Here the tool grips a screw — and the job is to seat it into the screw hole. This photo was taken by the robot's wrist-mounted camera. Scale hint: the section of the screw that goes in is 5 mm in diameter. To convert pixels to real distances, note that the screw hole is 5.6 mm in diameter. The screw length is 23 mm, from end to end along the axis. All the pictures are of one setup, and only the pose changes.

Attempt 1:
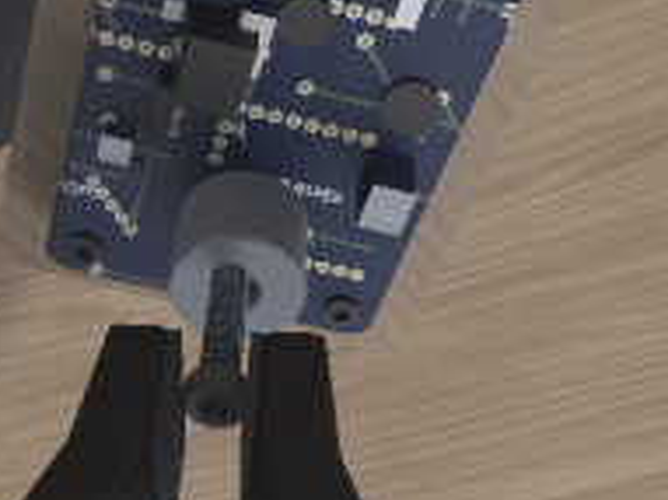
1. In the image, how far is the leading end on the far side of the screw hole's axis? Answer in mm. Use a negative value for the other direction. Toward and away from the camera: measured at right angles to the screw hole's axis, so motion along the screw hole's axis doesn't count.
-4.3
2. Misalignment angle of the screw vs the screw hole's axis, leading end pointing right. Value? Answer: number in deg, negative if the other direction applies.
0.9

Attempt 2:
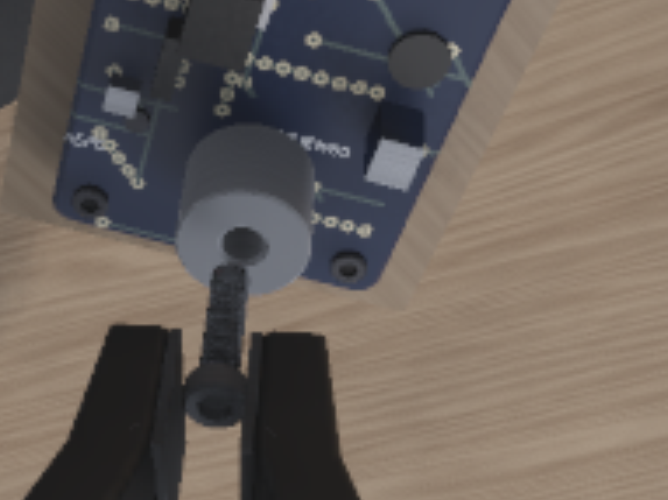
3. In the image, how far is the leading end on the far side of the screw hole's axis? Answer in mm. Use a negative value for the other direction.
0.6
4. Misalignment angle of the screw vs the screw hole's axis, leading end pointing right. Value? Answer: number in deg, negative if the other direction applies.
0.0

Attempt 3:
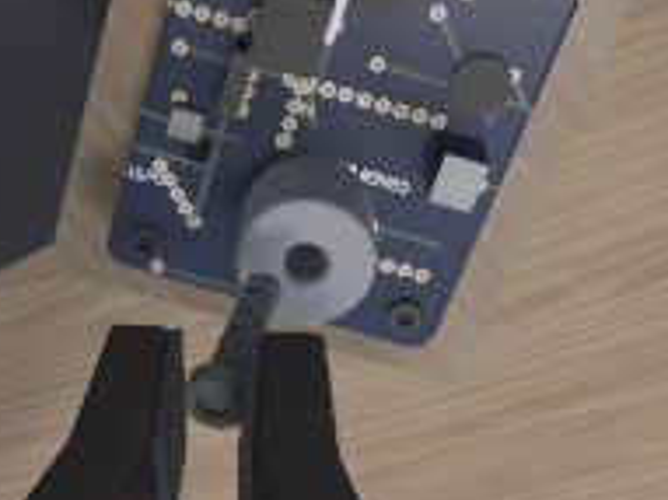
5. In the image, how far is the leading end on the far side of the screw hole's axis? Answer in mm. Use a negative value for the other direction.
1.9
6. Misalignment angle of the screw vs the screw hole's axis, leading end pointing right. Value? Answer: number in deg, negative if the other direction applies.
11.2

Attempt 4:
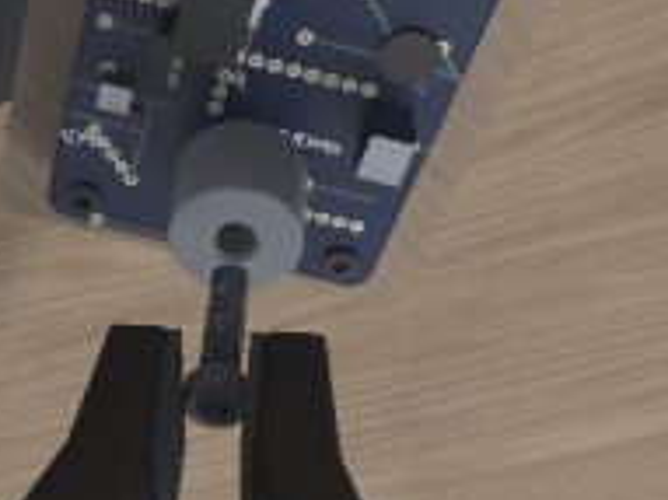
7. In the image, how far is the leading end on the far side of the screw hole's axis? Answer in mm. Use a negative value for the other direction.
0.0
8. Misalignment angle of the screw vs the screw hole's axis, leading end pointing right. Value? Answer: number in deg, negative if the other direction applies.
0.0

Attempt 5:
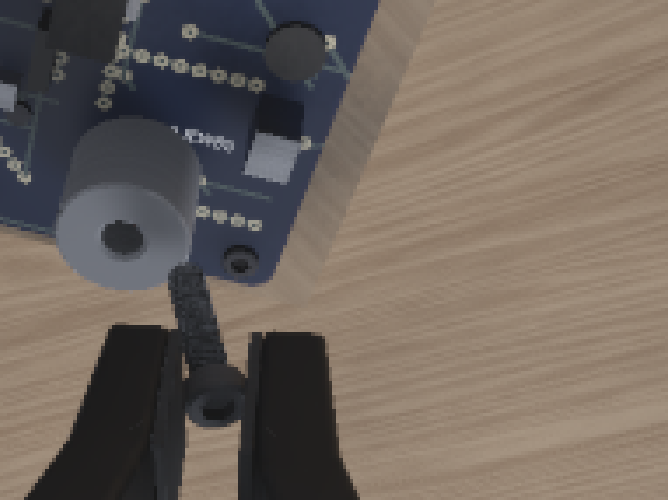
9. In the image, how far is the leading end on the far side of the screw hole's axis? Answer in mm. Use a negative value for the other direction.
0.9
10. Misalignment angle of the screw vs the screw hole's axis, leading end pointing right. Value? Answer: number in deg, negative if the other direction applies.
-15.2

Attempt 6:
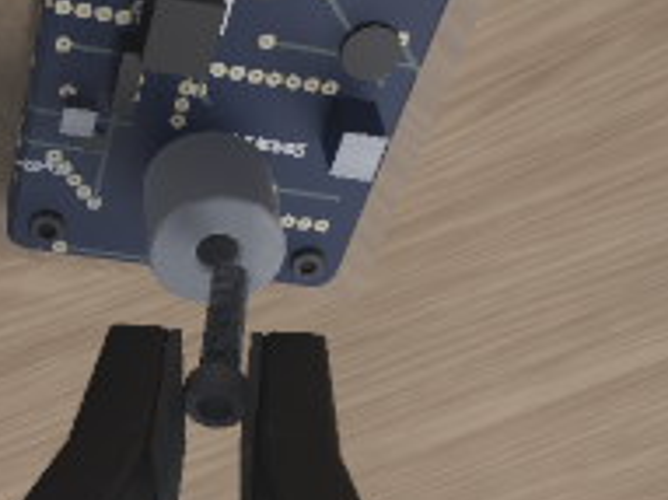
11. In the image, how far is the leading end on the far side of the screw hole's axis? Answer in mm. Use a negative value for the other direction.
0.5
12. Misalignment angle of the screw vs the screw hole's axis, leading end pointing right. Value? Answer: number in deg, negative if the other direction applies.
10.2

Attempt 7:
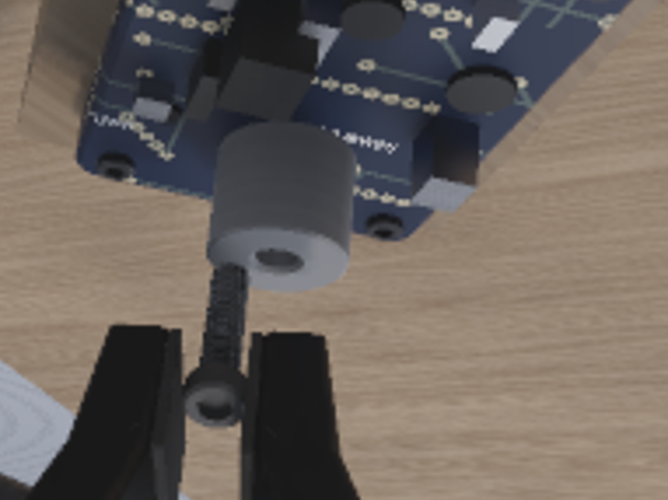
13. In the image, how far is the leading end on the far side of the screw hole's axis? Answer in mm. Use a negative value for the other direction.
3.4
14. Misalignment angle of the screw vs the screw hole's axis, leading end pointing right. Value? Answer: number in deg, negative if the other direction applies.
-0.3

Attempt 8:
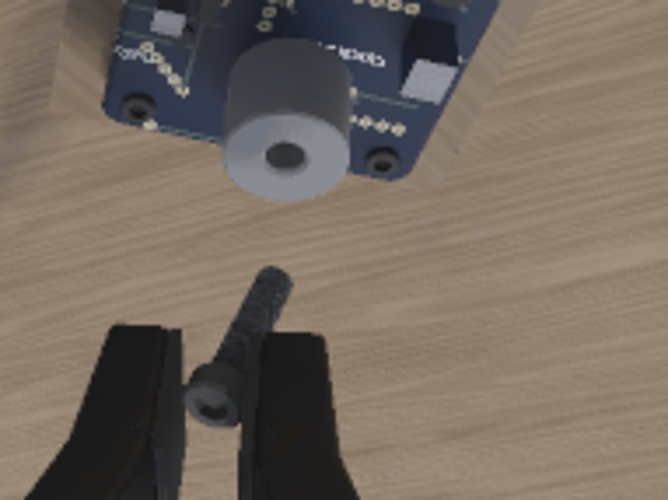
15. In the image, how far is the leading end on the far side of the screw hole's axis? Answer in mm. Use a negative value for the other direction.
-3.9
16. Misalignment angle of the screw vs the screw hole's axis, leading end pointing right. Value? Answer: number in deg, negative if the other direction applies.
15.7
